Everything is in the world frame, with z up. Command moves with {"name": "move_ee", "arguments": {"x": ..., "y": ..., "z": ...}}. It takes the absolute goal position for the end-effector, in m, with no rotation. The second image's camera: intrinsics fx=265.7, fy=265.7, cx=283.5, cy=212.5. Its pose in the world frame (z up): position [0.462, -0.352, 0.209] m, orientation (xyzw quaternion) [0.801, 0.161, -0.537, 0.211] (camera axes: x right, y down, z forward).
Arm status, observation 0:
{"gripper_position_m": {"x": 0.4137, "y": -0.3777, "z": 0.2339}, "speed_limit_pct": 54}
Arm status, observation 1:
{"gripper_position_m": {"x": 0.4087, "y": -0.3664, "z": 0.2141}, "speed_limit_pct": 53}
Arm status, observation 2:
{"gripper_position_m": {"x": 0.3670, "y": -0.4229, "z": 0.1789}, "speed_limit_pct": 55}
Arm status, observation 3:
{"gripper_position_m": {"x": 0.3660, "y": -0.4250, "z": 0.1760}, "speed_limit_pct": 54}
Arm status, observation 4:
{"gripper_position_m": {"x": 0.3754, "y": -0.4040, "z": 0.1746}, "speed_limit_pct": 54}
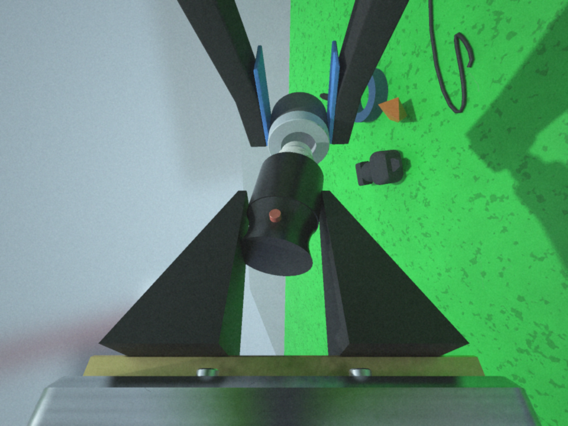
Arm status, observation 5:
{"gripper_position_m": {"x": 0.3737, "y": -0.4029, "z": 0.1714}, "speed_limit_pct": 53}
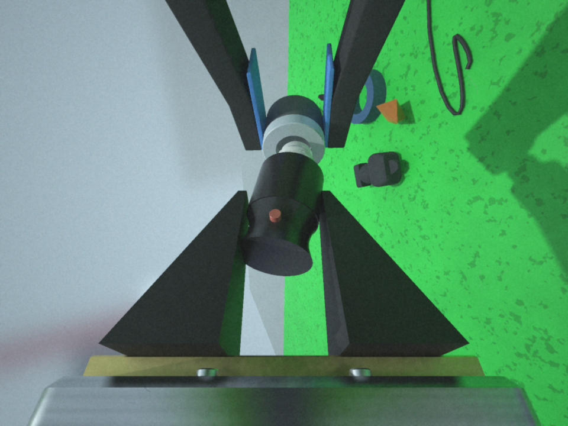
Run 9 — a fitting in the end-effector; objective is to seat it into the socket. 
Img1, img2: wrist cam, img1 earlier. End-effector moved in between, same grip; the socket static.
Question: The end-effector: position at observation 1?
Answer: {"x": 0.4087, "y": -0.3664, "z": 0.2141}
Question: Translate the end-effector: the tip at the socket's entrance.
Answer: {"name": "move_ee", "arguments": {"x": 0.3724, "y": -0.4019, "z": 0.1726}}
